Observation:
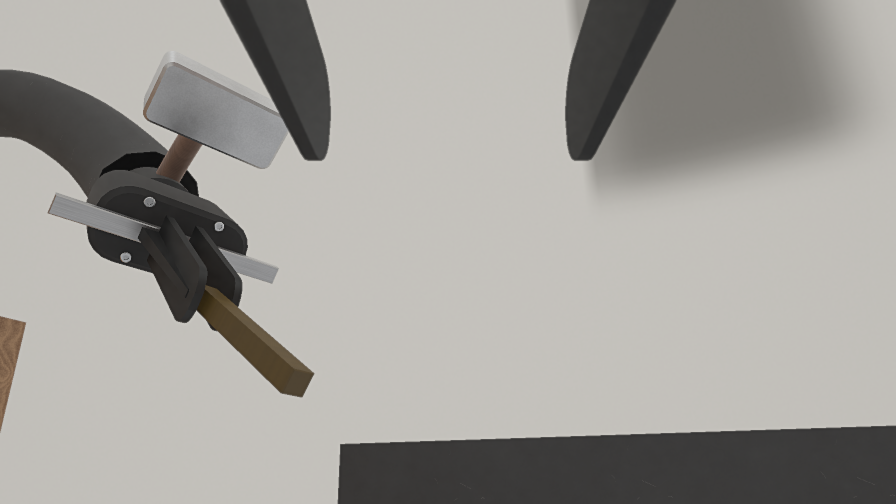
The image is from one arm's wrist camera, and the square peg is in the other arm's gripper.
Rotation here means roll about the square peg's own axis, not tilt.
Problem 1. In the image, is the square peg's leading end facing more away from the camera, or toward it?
toward
